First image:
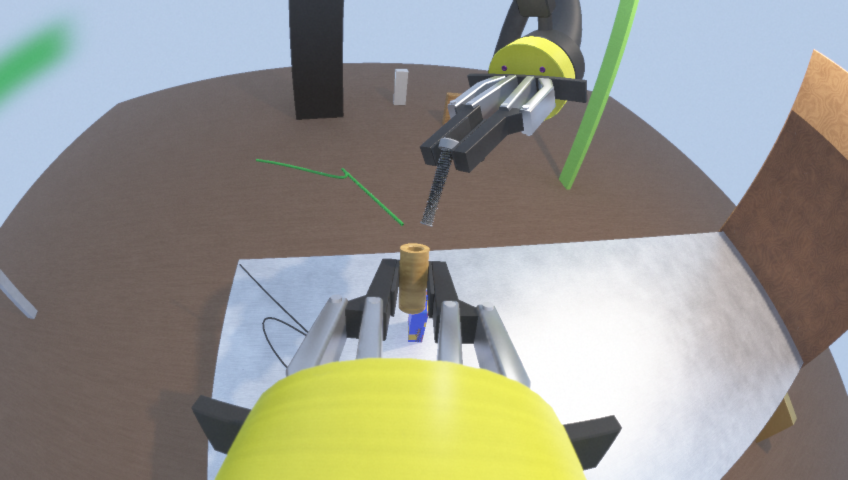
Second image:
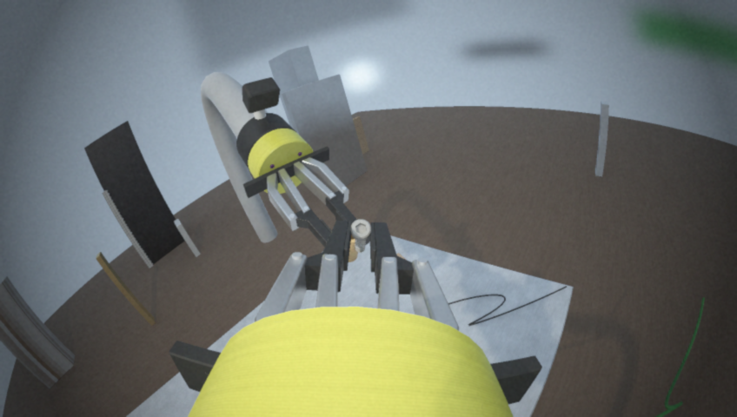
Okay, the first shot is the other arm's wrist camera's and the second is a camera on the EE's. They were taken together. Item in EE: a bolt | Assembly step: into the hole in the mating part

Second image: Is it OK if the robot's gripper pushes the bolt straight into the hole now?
No. Swing the bolt's back end 2° to the right and 17° further from the camera, pivoting on its leading end. Move the bolt 8 mm to the left and 17 mm further from the camera. Then push it straight in.
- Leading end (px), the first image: (426, 224)
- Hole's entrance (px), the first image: (414, 248)
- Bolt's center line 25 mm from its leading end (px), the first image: (438, 182)
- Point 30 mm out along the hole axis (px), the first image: (417, 191)
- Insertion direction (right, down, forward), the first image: [-0.06, 0.95, 0.30]
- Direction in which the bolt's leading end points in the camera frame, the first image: [-0.29, 0.95, 0.10]
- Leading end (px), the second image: (360, 248)
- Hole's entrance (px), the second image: (351, 234)
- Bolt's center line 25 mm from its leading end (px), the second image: (360, 239)
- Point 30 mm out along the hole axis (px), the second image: (353, 212)
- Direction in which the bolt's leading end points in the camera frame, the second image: [-0.04, 0.37, 0.93]
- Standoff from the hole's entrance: 8 mm
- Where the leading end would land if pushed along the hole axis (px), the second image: (359, 253)
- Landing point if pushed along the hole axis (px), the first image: (425, 238)
